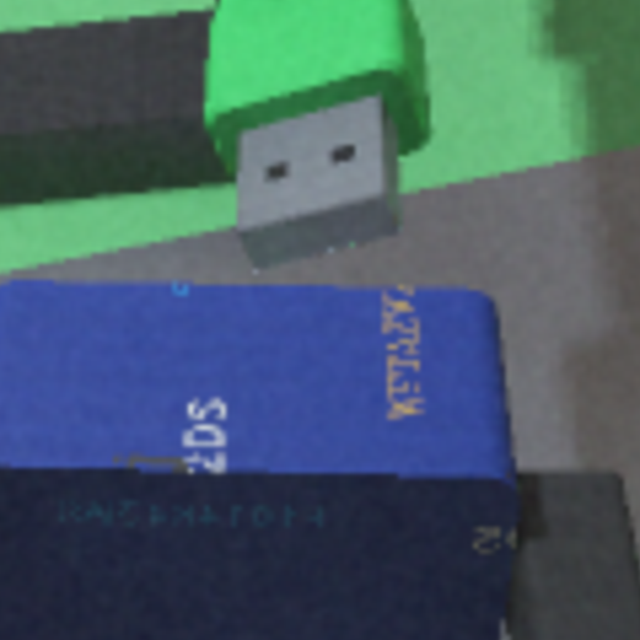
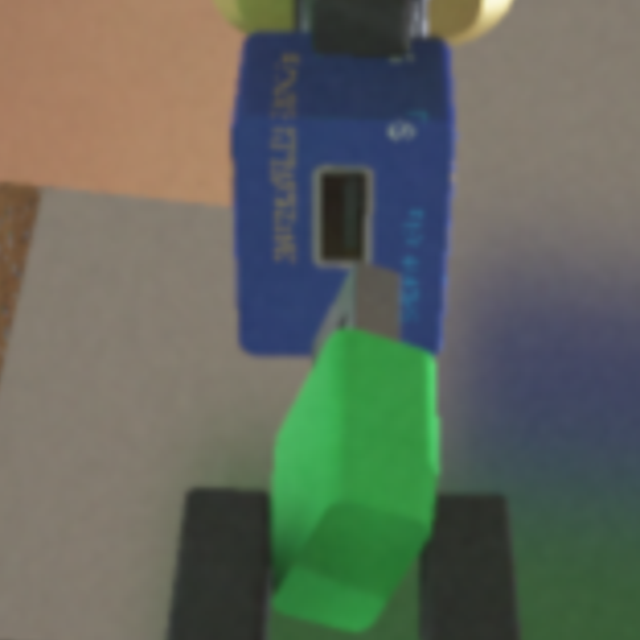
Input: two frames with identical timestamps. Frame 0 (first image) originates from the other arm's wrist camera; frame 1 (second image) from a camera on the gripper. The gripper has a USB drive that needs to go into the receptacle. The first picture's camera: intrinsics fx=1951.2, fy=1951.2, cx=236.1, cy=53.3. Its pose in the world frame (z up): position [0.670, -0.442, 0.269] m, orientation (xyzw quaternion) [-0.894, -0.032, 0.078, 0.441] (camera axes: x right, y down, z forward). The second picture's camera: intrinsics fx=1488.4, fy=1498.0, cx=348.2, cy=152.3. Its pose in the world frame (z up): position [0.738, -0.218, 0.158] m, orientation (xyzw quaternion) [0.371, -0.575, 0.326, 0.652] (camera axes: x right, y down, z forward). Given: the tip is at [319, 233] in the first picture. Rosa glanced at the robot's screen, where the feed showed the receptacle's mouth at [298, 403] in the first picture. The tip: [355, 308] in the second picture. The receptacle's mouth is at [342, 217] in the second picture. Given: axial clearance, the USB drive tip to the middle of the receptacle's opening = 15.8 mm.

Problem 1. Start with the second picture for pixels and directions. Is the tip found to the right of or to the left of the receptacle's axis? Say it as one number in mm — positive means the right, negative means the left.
+1
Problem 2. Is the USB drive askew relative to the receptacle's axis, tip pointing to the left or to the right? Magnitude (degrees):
0 degrees
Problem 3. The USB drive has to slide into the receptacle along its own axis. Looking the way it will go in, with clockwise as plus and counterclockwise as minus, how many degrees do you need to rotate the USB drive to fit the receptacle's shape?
-21°
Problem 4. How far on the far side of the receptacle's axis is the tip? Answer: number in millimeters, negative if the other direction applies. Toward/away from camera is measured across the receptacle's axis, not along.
-2
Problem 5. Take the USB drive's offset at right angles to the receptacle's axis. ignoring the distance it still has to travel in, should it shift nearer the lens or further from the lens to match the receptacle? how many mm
further from the lens, 2 mm
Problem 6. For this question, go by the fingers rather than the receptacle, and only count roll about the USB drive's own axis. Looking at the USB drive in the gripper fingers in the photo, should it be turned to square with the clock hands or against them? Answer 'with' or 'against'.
against
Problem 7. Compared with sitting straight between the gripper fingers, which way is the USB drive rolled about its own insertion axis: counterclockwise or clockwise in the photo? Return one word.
clockwise
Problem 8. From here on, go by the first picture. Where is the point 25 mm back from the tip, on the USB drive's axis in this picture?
[317, 36]
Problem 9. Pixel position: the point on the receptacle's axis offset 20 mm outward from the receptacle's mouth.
[299, 210]
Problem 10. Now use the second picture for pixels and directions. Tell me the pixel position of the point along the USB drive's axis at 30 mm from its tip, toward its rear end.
[350, 559]
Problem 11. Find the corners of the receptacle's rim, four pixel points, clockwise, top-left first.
[320, 170], [367, 171], [364, 263], [319, 262]
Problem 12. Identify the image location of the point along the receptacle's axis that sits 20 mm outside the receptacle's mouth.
[338, 349]
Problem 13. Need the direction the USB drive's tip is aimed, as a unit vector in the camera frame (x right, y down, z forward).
[0.02, -0.59, 0.80]
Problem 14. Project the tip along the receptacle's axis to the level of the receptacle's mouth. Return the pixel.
[357, 207]
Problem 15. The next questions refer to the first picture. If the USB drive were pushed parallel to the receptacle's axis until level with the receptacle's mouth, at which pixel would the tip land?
[320, 389]
